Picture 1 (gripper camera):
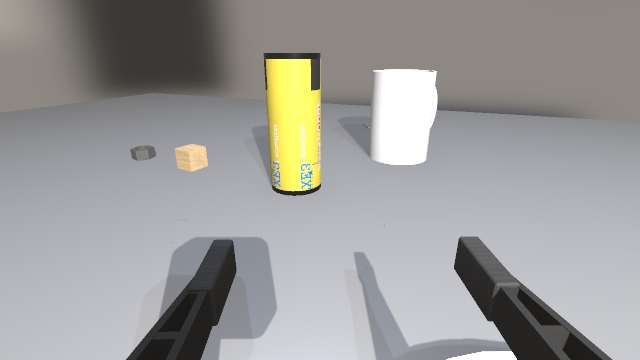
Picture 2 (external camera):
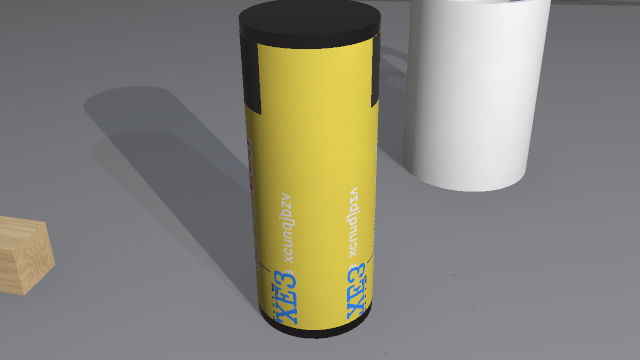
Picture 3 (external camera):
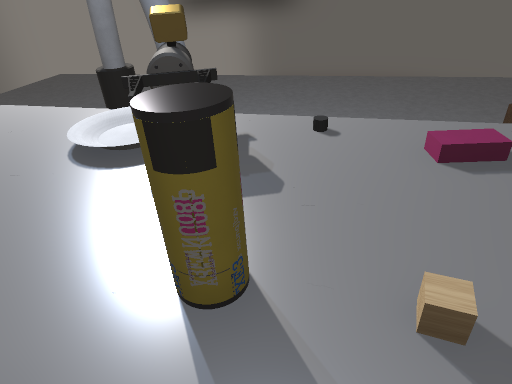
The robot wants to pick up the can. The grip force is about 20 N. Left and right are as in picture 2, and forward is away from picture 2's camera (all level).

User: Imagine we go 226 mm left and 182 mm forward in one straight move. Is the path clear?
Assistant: Yes
